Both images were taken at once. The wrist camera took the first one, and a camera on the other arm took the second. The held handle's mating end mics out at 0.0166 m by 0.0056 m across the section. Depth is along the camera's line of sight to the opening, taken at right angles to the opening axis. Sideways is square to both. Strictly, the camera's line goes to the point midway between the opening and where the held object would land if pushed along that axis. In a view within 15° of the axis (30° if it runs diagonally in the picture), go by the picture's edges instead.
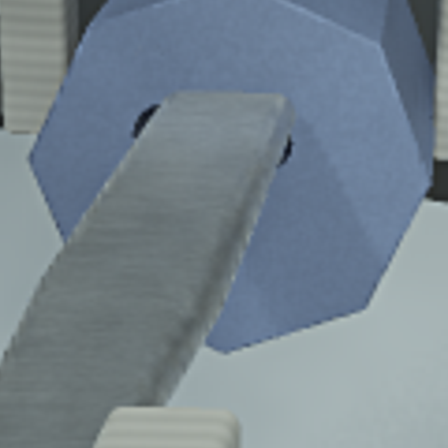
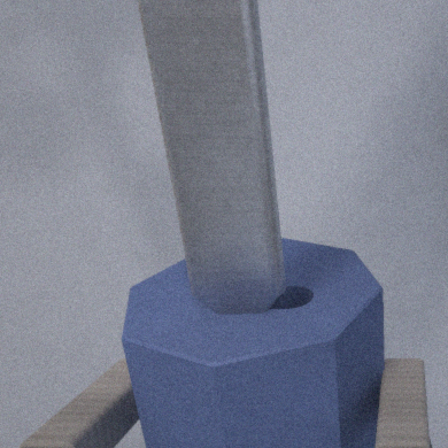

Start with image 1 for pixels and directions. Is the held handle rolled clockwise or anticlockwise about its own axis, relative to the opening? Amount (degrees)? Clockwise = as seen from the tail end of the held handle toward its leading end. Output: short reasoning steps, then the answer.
Across its leading end, its midline runs from (192, 104) to (272, 106)
Matched to the opening, that would run from (192, 102) to (272, 107)
So it's rolled about 2° anticlockwise
Answer: 2° anticlockwise
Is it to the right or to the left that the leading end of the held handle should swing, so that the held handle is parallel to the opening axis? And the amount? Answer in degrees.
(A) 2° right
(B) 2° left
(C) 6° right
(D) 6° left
B
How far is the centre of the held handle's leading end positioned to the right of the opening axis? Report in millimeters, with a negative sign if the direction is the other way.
+0.6
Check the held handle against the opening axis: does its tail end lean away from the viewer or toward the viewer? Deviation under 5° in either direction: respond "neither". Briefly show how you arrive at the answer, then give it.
If it were straight, the held handle would be seen about 21° from end-on
It's seen about 18° from end-on
Its tail end leans 21 - 18 = 3° toward the viewer, so its leading end points away from the viewer
Answer: neither
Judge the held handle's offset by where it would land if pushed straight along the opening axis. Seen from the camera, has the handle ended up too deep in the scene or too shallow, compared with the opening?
Too shallow
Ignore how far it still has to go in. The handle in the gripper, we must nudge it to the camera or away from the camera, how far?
Away from the camera, 5.2 mm.
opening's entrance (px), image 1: (212, 139)
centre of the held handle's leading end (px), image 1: (232, 105)
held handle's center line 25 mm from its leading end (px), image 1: (198, 168)
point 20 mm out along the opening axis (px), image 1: (185, 201)
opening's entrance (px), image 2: (261, 297)
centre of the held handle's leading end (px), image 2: (242, 308)
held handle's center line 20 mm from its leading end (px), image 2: (227, 208)
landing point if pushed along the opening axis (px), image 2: (242, 309)
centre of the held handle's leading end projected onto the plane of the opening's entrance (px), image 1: (232, 104)
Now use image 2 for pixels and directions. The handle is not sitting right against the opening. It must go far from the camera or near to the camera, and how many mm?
Far from the camera, by 3.7 mm.
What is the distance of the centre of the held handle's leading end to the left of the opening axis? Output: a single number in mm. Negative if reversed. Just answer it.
+3.7
